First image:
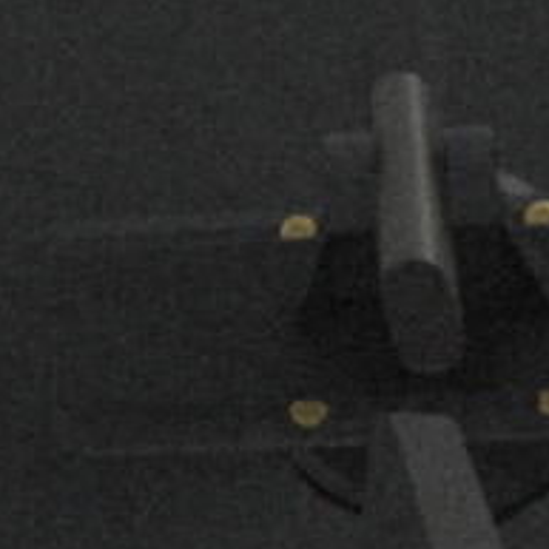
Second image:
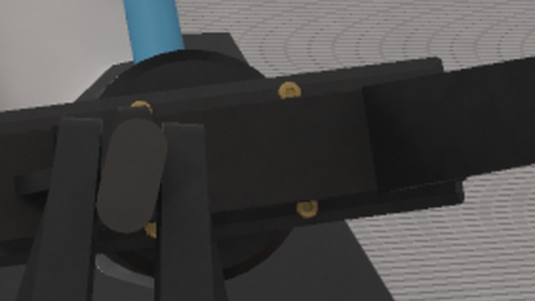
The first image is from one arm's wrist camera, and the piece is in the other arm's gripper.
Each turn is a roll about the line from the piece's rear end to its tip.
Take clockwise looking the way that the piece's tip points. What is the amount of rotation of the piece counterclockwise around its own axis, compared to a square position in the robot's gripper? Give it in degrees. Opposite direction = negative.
-9.8
